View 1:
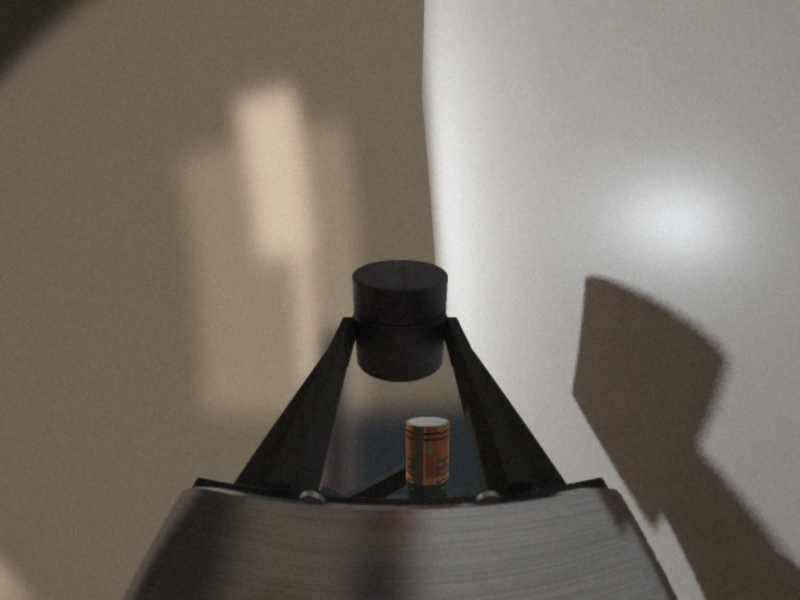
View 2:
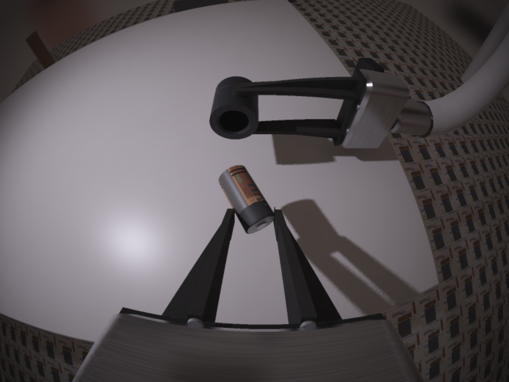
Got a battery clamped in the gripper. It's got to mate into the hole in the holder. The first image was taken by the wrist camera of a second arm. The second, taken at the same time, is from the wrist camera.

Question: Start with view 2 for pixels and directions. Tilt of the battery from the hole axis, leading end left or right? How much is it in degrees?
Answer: Left, 29°
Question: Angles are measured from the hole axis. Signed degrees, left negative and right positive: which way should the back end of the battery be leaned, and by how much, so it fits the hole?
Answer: -29°
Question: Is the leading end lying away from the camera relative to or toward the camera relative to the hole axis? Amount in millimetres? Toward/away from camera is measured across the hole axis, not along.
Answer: Away, 16.3 mm
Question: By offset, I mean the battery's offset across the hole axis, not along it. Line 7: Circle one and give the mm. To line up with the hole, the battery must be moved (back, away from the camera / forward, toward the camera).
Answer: Forward, toward the camera, 16.3 mm
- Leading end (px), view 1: (427, 421)
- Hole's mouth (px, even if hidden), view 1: (399, 356)
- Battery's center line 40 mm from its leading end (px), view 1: (427, 481)
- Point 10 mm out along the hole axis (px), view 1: (399, 372)
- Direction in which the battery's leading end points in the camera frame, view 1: [-0.01, -0.99, 0.10]
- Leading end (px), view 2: (232, 175)
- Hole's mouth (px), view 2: (233, 123)
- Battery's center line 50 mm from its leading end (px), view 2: (261, 224)
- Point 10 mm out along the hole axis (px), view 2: (233, 131)
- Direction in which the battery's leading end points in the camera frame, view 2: [-0.48, -0.78, 0.41]
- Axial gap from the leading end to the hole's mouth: 45.9 mm
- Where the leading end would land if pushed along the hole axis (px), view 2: (235, 135)
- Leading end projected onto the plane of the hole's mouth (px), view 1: (431, 356)
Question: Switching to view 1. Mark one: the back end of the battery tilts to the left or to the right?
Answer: right
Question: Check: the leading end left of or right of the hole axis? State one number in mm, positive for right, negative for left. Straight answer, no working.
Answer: 16.4
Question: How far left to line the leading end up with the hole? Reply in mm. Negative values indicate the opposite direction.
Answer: 16.4
